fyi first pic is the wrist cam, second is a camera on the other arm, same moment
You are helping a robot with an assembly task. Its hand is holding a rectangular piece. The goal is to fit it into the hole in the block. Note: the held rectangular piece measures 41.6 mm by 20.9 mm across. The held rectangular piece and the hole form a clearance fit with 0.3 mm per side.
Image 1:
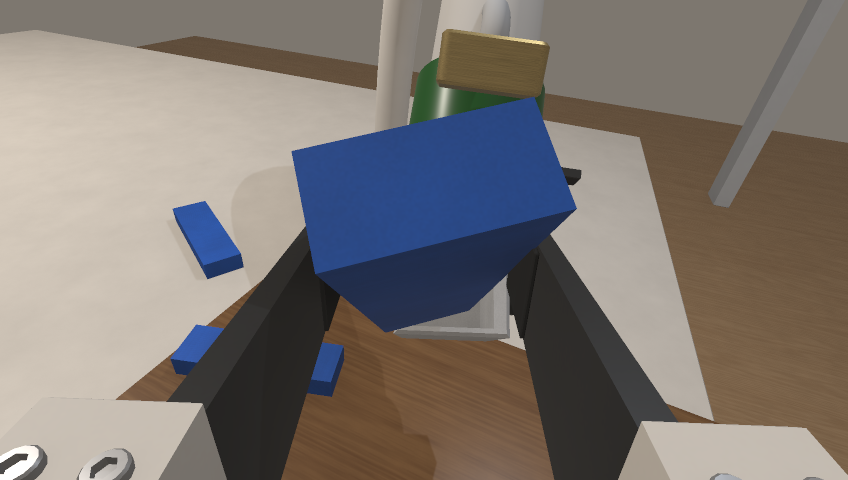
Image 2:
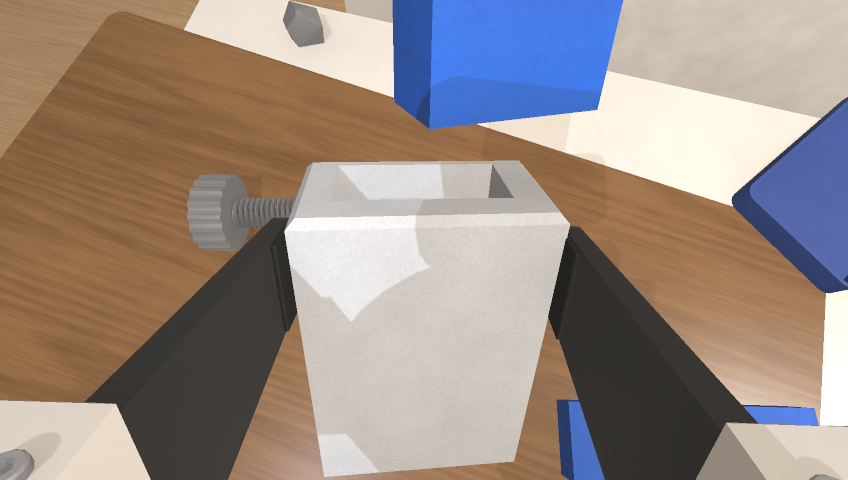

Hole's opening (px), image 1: (453, 306)
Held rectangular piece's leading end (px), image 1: (422, 300)
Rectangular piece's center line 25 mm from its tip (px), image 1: (422, 292)
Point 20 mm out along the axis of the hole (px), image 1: (456, 302)
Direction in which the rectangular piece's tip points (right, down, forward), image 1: [-0.01, 0.28, 0.96]
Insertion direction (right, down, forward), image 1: [0.00, 0.26, 0.97]
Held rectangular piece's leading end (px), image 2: (494, 105)
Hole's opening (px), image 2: (420, 180)
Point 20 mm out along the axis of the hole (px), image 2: (422, 98)
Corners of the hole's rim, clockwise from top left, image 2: (337, 165), (492, 164), (513, 197), (330, 201)
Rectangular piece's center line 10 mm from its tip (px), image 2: (499, 59)
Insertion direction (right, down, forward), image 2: [-0.03, 0.86, 0.52]
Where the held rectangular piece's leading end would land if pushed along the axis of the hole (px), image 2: (486, 180)
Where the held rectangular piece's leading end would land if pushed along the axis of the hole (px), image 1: (422, 304)
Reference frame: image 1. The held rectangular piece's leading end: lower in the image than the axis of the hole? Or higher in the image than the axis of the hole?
Higher
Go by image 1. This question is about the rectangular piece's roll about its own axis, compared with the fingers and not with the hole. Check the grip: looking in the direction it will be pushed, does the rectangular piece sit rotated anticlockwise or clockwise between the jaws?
It sits rotated anticlockwise between the jaws.
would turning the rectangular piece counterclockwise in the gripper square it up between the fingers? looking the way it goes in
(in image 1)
no
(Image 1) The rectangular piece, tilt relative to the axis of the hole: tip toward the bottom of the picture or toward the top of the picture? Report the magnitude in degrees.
1° down
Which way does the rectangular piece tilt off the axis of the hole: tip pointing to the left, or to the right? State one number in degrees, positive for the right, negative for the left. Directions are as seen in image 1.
-1
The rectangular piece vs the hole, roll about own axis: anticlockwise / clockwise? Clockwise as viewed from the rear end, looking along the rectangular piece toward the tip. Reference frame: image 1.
Anticlockwise
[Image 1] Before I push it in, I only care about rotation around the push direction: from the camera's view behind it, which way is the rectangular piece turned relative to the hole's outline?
Counterclockwise
